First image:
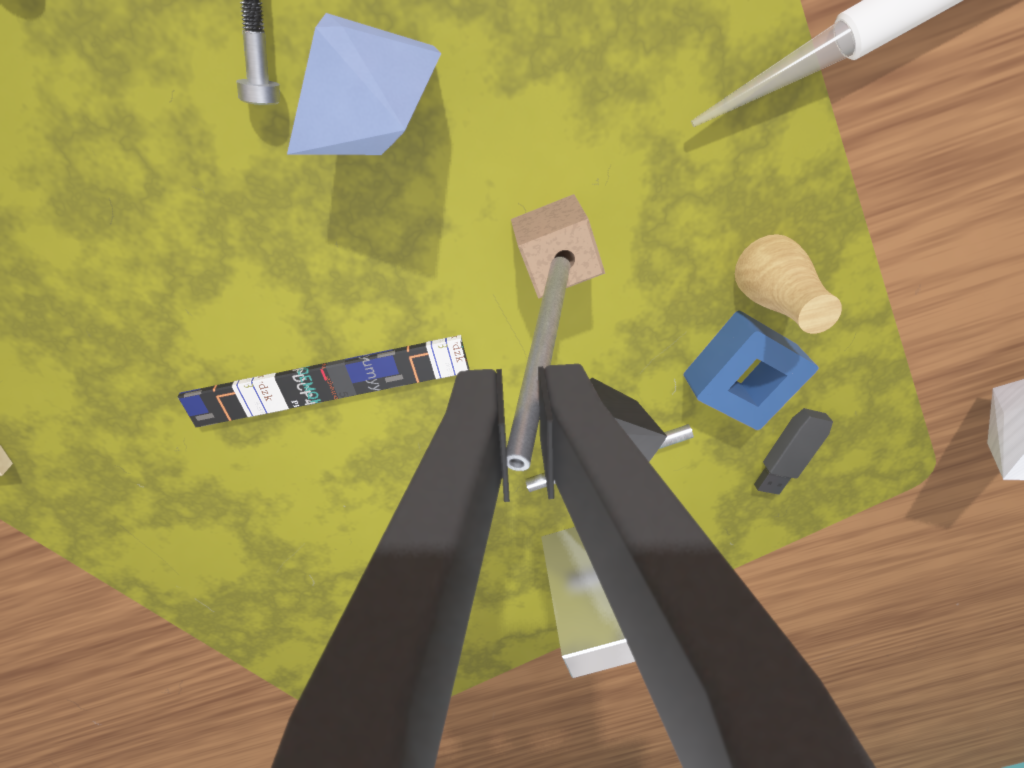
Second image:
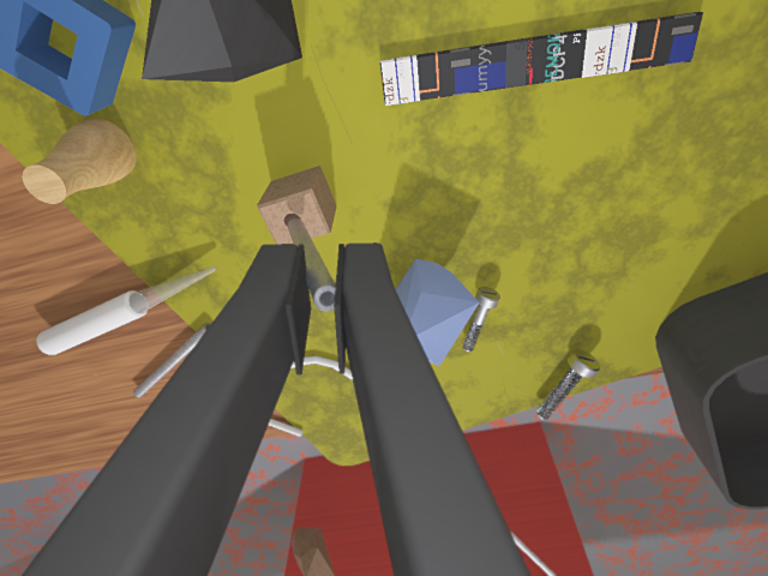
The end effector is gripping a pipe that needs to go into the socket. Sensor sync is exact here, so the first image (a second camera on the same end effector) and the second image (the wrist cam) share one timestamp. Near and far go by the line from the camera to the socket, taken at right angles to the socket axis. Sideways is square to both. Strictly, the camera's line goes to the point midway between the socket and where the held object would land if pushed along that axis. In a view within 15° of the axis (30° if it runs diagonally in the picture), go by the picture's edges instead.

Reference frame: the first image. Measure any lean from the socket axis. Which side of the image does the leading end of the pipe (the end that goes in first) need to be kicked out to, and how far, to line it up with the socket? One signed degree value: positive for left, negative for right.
20°
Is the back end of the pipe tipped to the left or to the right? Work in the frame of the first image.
left
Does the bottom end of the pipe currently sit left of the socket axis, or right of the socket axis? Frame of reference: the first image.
left
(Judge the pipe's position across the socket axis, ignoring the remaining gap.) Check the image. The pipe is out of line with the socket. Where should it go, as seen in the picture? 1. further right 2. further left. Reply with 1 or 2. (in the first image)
1
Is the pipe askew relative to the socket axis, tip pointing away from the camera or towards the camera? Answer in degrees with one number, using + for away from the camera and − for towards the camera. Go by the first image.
-7
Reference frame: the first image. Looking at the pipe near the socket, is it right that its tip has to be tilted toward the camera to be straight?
No
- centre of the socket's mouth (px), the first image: (564, 260)
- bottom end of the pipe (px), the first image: (560, 265)
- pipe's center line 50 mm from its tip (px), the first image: (534, 384)
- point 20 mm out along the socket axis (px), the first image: (575, 287)
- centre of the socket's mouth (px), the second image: (292, 221)
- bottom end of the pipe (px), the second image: (295, 226)
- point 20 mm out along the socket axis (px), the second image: (282, 247)
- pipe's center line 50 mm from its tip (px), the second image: (313, 265)
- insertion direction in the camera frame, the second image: [0.02, -0.56, 0.82]
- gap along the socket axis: 3.9 mm
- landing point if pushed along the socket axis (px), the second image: (297, 221)
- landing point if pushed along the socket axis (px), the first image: (558, 260)
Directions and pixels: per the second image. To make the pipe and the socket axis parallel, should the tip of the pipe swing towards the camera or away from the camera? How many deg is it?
towards, 20°
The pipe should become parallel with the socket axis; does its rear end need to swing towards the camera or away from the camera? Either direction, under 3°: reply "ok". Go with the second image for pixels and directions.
away
